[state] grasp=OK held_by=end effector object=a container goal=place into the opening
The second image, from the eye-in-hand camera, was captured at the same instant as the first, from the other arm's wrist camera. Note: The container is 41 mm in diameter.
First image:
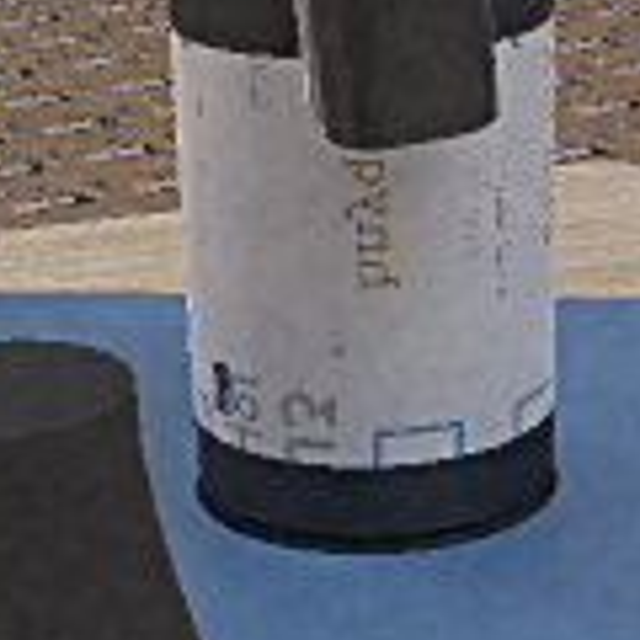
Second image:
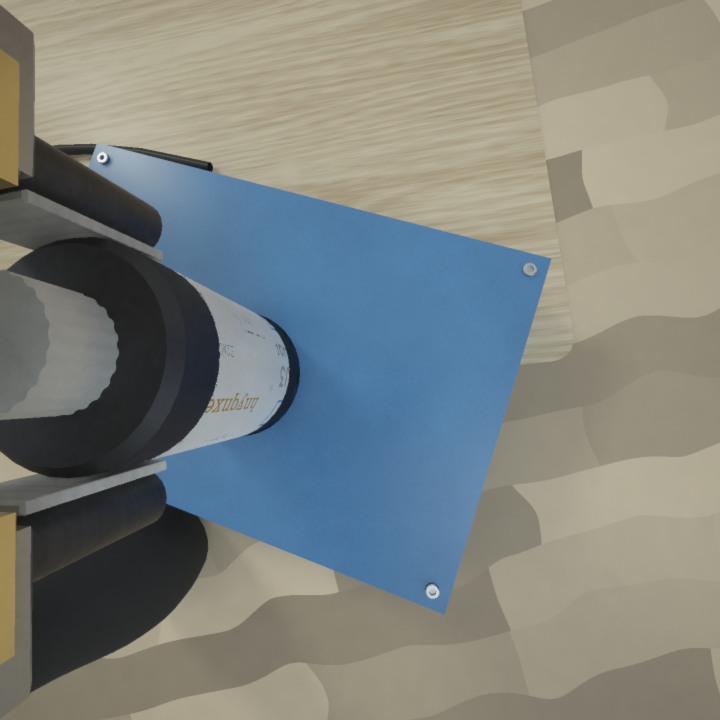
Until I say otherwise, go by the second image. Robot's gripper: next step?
It's lined up and straight, so guide it straight in.
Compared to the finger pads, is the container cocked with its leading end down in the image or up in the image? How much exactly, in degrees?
down, 2 degrees
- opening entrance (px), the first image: (376, 478)
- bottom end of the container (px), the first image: (377, 477)
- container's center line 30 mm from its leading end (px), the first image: (368, 228)
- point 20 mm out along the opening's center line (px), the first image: (371, 315)
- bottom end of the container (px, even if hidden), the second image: (239, 373)
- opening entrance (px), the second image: (239, 373)
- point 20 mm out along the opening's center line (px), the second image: (209, 369)
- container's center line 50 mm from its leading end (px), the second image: (135, 361)
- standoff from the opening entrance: 0.2 mm
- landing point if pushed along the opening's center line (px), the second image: (239, 373)
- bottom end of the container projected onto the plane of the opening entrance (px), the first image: (377, 478)
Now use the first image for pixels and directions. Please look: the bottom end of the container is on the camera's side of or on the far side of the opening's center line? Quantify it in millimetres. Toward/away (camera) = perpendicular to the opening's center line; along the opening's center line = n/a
camera's side, 0.1 mm
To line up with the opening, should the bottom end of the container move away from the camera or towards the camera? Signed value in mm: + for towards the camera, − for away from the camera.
-0.1
